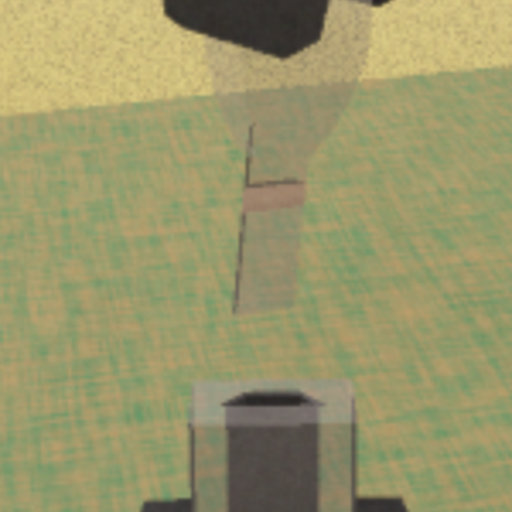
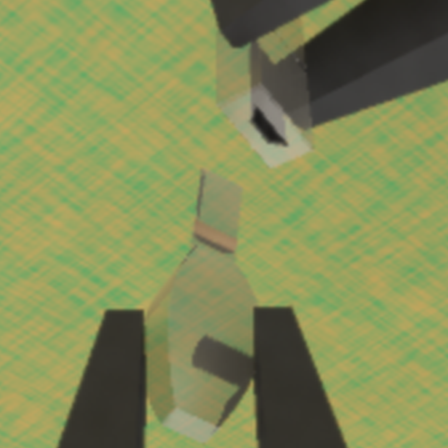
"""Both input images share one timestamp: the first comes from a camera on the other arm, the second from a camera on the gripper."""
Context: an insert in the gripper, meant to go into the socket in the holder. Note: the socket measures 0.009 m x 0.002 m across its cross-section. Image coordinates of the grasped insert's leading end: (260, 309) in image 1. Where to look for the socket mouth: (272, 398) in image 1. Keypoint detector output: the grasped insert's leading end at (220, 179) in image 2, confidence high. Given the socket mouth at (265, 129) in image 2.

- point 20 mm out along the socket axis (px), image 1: (270, 205)
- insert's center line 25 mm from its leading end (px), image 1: (283, 70)
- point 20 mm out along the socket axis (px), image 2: (270, 230)
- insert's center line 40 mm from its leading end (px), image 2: (192, 403)
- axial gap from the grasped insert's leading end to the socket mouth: 4.9 mm
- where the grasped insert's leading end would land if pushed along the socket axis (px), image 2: (220, 156)
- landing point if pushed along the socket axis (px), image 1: (261, 353)

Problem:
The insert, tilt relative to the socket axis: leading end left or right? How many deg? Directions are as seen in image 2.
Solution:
right, 5 degrees

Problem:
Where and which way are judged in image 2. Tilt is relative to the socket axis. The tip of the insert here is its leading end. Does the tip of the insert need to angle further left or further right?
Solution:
Further left

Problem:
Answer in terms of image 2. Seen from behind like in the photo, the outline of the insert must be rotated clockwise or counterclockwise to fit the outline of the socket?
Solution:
clockwise

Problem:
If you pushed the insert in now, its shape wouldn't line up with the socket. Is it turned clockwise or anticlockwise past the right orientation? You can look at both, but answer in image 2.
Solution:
It's turned anticlockwise past it.

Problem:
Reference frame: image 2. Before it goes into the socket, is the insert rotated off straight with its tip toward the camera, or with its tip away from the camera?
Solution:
It's rotated with its tip away from the camera.

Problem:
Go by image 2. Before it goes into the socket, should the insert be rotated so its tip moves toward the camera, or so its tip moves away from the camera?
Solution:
It should be rotated so its tip moves toward the camera.

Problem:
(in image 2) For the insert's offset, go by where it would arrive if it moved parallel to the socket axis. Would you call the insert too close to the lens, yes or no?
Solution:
No

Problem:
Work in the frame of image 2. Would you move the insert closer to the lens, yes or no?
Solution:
Yes

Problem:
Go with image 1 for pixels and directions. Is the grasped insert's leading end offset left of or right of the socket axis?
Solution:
left

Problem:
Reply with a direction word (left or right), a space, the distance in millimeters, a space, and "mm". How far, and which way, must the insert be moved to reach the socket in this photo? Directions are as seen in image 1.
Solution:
right 1.1 mm
